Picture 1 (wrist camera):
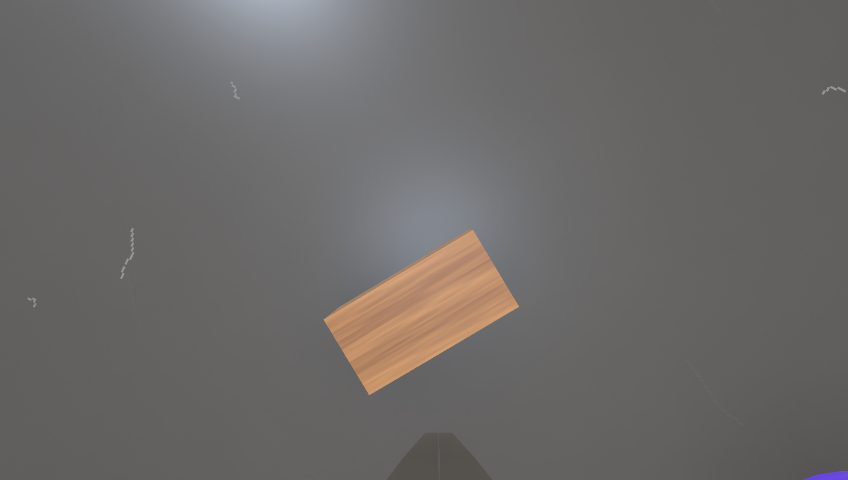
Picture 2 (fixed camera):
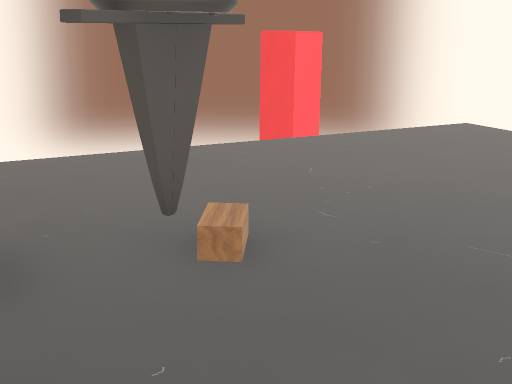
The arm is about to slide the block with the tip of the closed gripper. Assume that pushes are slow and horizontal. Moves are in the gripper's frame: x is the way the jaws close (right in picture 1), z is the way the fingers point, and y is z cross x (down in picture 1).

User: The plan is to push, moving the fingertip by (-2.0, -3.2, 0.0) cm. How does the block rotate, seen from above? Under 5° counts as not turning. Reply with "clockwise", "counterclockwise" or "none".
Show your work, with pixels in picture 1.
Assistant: The push goes from (438, 438) to (364, 323).
In picture 1, it goes mostly up.
The center of mass is at (421, 306).
The push's line passes left of the center of mass.
Pushing up, left of the center of mass, turns it clockwise.
Answer: clockwise

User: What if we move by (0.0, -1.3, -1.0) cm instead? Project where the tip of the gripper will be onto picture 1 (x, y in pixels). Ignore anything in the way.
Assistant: (438, 405)
